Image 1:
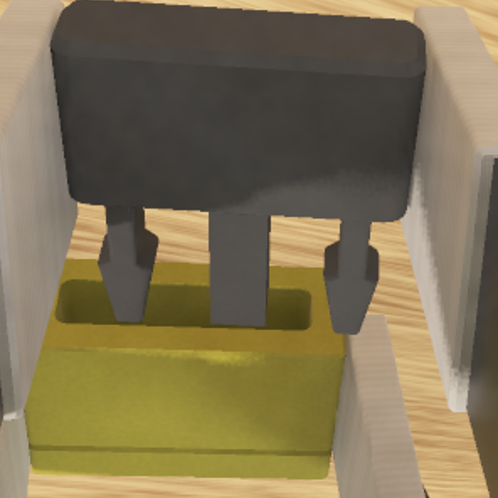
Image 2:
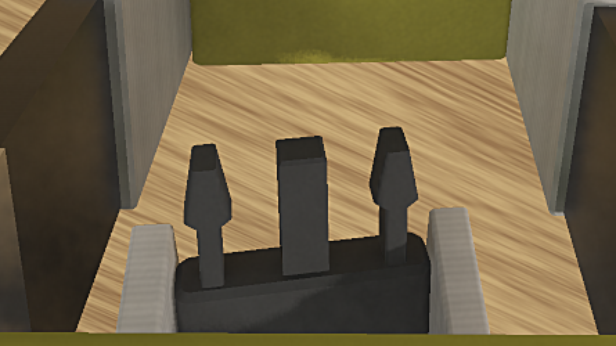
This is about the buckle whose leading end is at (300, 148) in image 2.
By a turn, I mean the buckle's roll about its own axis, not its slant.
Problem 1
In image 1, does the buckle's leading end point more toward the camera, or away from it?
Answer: away
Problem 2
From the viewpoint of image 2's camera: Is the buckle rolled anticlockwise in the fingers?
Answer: yes
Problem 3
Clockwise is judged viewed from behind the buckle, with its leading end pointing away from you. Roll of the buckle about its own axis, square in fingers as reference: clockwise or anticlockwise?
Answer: clockwise
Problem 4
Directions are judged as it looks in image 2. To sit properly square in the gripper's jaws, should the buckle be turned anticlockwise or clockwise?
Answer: clockwise
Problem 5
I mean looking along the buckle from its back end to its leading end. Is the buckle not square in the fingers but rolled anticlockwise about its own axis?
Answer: no
